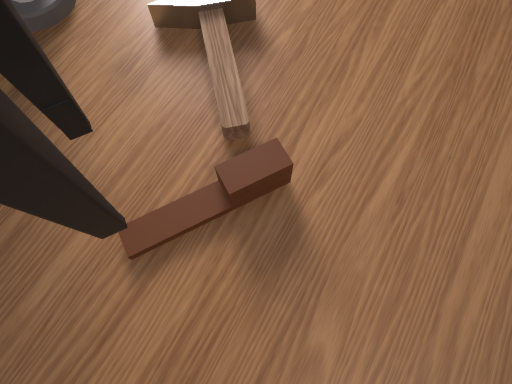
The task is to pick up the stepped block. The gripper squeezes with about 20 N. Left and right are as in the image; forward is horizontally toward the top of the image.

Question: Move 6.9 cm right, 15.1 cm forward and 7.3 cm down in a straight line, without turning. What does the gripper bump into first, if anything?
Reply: Nothing
